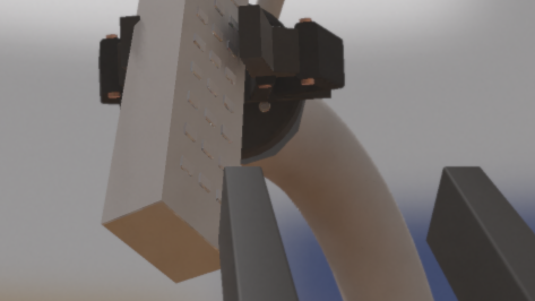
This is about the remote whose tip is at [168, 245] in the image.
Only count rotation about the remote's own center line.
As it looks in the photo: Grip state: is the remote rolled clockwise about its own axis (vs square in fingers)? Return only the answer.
no

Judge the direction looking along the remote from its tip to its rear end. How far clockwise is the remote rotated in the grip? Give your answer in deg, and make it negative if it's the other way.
-28.5

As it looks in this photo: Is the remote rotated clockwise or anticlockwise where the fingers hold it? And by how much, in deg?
28.5 degrees anticlockwise
